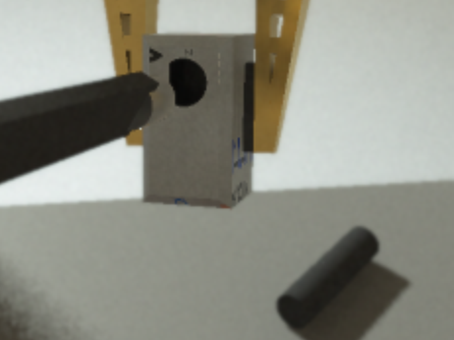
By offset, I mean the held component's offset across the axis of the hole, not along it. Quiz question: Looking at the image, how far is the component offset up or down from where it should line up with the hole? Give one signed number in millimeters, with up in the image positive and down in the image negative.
-1 mm

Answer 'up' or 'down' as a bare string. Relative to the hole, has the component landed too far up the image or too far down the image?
down

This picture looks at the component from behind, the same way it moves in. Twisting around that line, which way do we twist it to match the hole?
Counterclockwise.
